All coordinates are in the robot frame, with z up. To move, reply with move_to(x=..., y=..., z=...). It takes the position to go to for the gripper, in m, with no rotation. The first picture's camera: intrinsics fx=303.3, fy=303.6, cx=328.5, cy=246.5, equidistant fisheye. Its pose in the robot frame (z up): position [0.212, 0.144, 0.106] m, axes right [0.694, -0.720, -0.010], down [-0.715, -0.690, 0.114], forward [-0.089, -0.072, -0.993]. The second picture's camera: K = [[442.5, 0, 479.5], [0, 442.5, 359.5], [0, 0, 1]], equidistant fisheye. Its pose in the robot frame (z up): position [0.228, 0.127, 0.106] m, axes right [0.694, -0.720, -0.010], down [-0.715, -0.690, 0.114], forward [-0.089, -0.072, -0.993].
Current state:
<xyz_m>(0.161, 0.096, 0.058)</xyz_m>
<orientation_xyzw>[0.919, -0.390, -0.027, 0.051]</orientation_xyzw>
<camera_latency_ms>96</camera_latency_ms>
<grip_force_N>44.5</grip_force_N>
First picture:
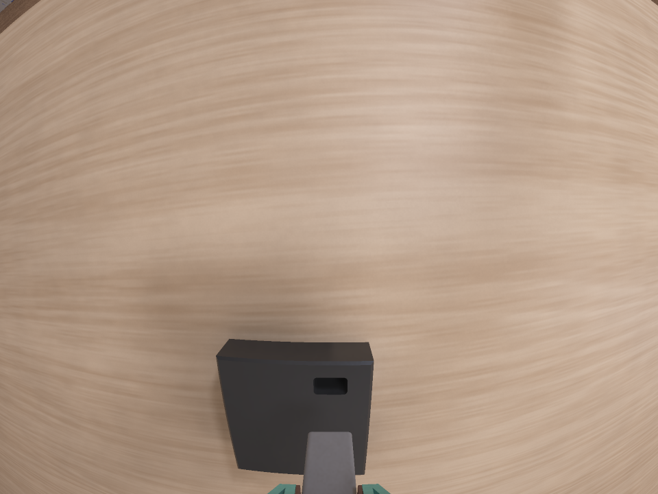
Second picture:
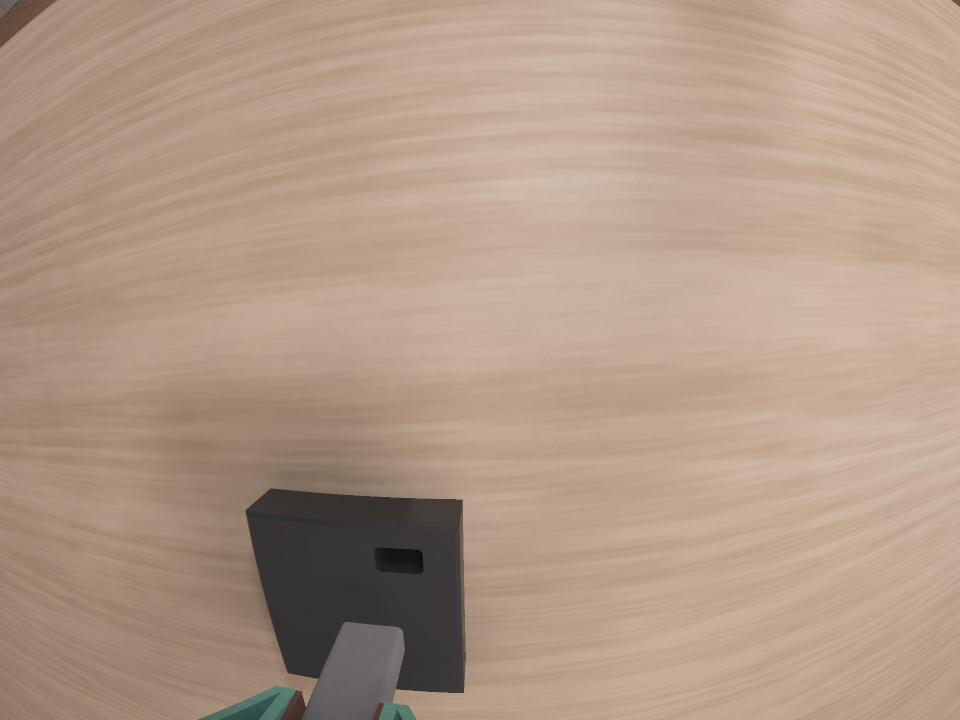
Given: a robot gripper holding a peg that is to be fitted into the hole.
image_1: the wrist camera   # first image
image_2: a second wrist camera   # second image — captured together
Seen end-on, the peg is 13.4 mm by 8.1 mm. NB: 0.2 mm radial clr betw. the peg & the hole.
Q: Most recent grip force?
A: 44.5 N

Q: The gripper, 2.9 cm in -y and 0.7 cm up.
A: move_to(x=0.161, y=0.067, z=0.065)
